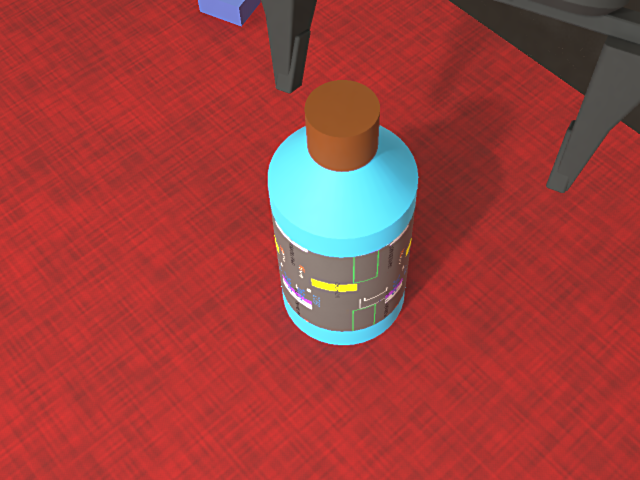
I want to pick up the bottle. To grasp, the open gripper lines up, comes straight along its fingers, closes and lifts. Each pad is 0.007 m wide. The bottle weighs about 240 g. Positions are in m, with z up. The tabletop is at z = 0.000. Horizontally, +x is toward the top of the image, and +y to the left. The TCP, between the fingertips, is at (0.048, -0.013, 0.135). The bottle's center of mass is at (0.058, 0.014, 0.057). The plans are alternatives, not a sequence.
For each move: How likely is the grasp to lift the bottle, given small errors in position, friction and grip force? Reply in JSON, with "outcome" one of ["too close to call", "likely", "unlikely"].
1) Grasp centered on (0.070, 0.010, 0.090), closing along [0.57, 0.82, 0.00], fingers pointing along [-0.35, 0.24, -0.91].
{"outcome": "likely"}
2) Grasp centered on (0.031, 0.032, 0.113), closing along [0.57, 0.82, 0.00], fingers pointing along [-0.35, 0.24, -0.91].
{"outcome": "unlikely"}
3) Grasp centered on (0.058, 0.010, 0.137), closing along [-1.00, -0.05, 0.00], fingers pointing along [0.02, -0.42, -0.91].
{"outcome": "likely"}
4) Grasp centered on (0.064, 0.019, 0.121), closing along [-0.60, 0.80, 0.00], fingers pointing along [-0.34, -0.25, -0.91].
{"outcome": "too close to call"}
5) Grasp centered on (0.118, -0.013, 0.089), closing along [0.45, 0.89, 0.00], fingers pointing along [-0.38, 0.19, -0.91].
{"outcome": "unlikely"}
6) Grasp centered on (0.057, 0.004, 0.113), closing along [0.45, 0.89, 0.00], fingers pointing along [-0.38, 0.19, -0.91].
{"outcome": "likely"}
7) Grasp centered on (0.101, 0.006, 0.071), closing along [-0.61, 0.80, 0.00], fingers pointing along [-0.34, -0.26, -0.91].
{"outcome": "unlikely"}
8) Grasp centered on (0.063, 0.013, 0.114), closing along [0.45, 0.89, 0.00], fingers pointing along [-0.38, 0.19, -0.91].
{"outcome": "likely"}
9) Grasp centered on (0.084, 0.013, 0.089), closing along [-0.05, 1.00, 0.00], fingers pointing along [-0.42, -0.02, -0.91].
{"outcome": "unlikely"}
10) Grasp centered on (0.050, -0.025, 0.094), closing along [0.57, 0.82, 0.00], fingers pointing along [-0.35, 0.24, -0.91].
{"outcome": "unlikely"}
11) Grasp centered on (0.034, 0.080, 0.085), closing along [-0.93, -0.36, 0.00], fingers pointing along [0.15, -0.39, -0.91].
{"outcome": "unlikely"}
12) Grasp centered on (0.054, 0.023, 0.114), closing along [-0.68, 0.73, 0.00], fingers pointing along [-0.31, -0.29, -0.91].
{"outcome": "likely"}
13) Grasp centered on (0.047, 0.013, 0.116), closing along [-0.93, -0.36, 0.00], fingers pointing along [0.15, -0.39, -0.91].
{"outcome": "likely"}
